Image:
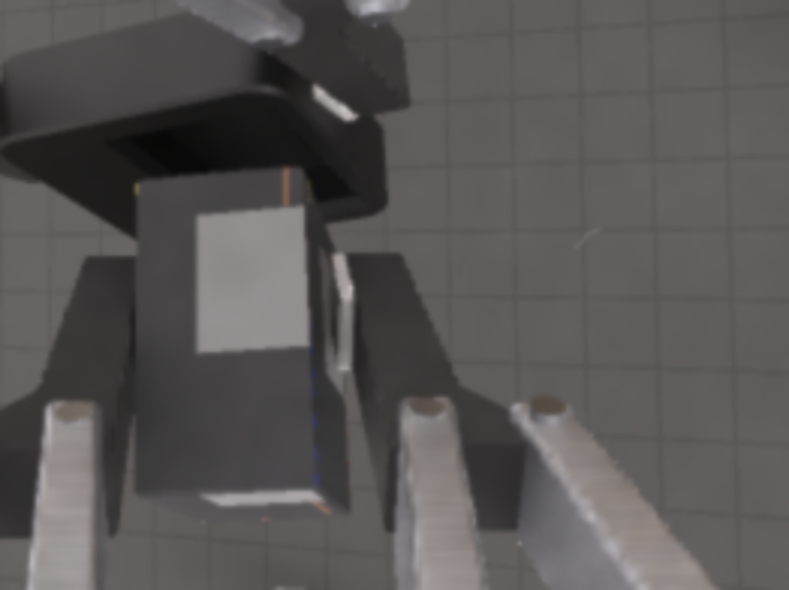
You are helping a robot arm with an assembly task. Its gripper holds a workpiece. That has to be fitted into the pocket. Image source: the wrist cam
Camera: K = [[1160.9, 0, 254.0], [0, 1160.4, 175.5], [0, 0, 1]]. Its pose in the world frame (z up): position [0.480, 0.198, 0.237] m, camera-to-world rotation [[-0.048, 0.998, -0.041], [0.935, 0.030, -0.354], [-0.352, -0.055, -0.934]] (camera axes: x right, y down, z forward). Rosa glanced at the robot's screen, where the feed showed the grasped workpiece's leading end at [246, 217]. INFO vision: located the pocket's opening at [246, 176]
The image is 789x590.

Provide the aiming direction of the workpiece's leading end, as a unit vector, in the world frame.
[-0.94, -0.18, -0.28]
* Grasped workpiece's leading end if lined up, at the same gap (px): [247, 232]
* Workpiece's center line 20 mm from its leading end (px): [249, 332]
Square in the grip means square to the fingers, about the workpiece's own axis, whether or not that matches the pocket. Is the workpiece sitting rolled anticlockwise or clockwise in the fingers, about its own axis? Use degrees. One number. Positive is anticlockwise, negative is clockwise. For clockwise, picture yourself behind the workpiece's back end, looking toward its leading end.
+12
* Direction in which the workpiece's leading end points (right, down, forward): [-0.03, -0.93, 0.37]
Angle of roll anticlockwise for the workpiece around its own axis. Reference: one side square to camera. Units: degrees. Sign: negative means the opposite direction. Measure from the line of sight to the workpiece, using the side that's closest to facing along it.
+11
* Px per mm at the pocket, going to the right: 5.6
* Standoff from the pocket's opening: 10.6 mm
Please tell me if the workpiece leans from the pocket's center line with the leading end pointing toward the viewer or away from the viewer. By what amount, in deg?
Toward, 1°
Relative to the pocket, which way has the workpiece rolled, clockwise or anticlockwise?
Clockwise
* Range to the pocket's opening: 20.8 cm
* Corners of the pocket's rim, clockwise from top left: [118, 143], [265, 113], [357, 205], [230, 227]
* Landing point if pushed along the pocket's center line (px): [245, 160]
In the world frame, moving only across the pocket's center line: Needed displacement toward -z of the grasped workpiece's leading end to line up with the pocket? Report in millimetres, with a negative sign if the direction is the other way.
+6.4
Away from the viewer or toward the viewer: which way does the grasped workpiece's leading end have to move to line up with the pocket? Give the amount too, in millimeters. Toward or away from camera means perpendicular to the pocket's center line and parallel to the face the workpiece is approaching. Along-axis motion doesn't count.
Away, 7.2 mm
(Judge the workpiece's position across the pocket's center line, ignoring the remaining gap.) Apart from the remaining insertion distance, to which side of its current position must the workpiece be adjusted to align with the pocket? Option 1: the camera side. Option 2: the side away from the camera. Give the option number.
2
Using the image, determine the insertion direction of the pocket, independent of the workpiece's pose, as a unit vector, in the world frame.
[-0.94, -0.18, -0.31]
